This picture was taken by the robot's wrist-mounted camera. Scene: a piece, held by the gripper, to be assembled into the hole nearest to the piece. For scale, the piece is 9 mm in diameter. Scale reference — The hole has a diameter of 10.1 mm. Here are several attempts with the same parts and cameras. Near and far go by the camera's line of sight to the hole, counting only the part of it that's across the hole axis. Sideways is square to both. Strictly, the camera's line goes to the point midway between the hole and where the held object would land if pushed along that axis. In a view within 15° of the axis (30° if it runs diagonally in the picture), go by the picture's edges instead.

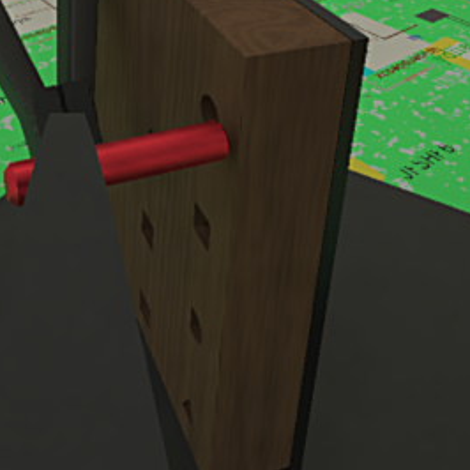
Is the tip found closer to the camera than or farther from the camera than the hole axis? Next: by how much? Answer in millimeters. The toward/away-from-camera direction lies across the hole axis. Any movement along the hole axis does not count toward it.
Closer, 8.2 mm
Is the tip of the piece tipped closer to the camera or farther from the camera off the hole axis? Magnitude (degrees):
Farther, 3.0°

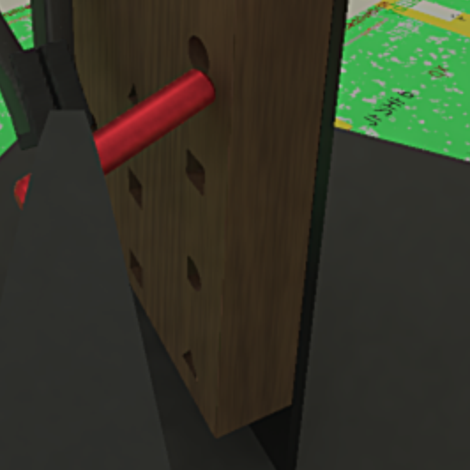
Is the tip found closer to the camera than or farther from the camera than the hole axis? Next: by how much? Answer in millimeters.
Closer, 2.1 mm
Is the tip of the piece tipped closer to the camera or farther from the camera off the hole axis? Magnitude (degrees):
Farther, 1.3°

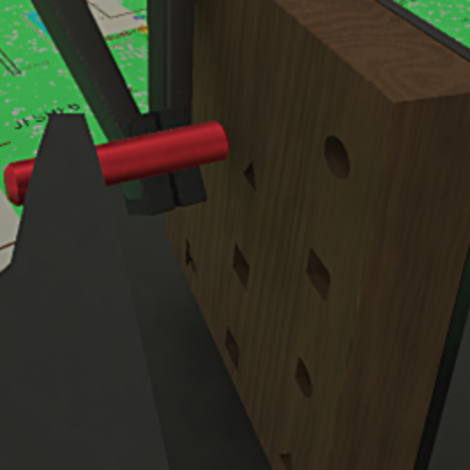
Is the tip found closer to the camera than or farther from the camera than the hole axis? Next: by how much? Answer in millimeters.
Farther, 3.8 mm
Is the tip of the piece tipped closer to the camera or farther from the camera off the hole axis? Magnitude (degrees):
Farther, 5.2°

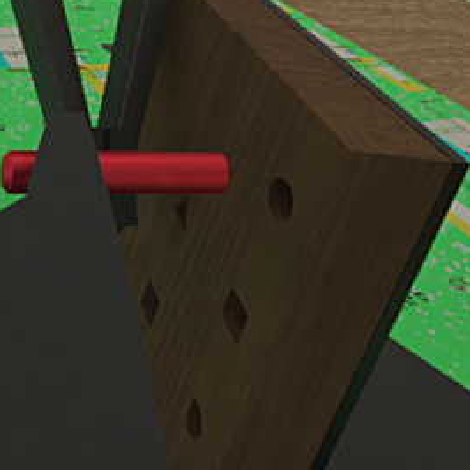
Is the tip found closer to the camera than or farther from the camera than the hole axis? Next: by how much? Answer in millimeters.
Closer, 3.2 mm
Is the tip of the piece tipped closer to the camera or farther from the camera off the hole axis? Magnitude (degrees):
Closer, 3.3°
